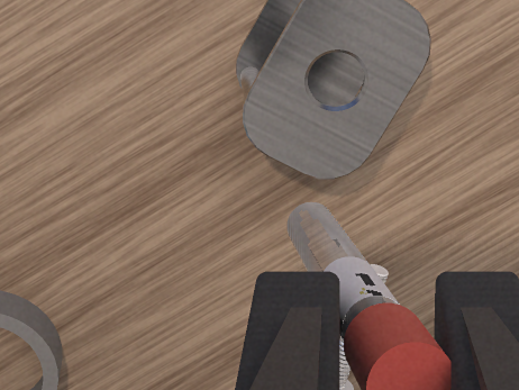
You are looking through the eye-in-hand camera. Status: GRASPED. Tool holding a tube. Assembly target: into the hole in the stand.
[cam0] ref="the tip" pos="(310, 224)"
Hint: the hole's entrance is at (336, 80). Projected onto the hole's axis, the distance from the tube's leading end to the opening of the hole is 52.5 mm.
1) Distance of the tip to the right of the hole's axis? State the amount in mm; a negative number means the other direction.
-13.1
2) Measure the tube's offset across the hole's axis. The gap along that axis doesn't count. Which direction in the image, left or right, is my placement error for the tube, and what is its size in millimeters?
Left, 13.1 mm
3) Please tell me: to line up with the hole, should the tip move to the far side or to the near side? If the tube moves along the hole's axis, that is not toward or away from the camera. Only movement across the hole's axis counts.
Near side
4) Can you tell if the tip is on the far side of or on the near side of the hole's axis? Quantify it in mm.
Far side, 5.8 mm
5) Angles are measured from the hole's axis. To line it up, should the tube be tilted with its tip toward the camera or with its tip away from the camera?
Tilt it 11° with its tip toward the camera.
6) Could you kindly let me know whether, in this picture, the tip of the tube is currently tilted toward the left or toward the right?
The tip is tilted toward the left.
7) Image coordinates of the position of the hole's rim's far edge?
(344, 106)
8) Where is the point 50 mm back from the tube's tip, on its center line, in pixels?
(362, 308)
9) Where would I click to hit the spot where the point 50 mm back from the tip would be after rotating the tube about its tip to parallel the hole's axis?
(346, 379)
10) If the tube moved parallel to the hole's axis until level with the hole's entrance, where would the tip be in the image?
(286, 122)
